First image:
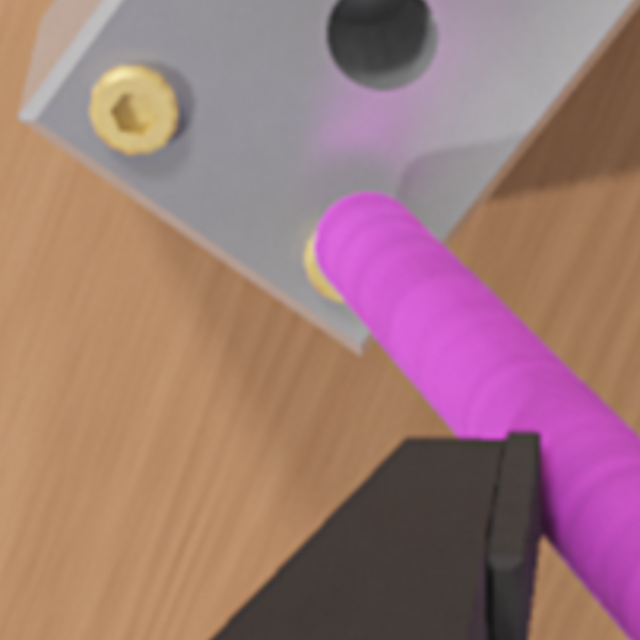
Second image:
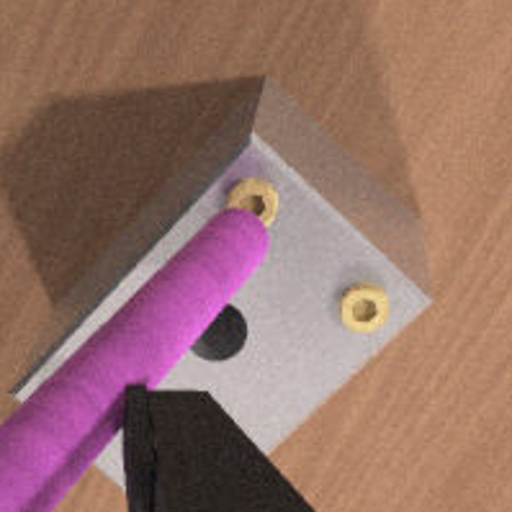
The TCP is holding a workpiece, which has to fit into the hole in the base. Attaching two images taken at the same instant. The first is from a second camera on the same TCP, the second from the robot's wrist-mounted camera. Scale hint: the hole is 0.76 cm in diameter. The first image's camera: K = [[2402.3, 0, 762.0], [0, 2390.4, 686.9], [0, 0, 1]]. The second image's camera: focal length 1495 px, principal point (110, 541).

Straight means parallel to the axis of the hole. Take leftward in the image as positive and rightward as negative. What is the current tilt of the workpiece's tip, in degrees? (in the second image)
-11°

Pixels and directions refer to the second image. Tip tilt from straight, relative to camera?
2° toward the camera.

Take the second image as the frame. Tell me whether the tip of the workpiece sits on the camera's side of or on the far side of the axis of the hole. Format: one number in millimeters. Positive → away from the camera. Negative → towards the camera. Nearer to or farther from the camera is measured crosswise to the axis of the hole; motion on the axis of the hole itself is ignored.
-13

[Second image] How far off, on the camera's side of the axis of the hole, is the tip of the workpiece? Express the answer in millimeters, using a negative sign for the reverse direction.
13
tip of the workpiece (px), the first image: (367, 244)
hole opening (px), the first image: (382, 35)
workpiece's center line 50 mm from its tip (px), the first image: (617, 515)
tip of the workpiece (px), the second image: (236, 240)
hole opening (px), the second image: (215, 331)
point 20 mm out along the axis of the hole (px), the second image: (199, 396)
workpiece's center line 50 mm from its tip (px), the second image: (76, 413)
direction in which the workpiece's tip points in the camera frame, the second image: [0.33, -0.45, 0.83]
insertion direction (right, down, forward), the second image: [0.15, -0.47, 0.87]
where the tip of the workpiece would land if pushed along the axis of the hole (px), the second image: (240, 225)
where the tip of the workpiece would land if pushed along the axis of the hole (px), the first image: (361, 219)

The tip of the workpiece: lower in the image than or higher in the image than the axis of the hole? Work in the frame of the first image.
lower

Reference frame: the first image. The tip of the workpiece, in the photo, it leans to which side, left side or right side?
left
